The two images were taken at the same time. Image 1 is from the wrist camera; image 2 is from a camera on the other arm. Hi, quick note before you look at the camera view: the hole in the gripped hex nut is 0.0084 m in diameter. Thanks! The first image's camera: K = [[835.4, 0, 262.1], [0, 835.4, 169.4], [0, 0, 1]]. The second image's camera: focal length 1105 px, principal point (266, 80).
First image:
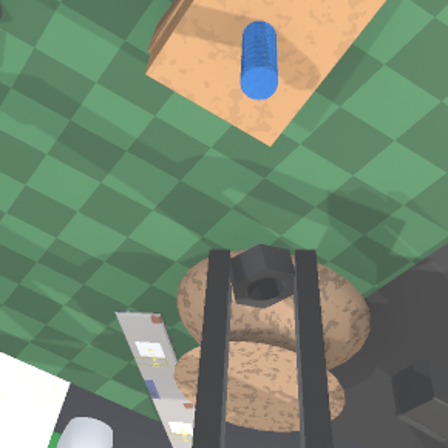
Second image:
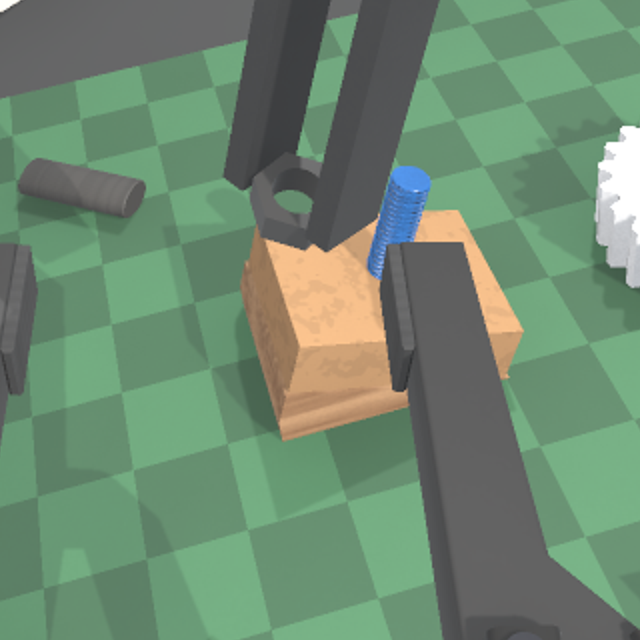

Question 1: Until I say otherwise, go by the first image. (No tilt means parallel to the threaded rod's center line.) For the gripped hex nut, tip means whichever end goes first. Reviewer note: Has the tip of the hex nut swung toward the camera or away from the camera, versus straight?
The tip has swung 15° toward the camera.

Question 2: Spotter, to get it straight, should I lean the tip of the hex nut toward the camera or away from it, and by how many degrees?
Away from the camera, 15°

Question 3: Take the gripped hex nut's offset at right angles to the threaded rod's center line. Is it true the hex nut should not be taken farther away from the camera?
Yes

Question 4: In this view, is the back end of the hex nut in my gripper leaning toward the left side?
No

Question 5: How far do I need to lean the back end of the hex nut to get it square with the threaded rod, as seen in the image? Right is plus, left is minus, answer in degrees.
-12°
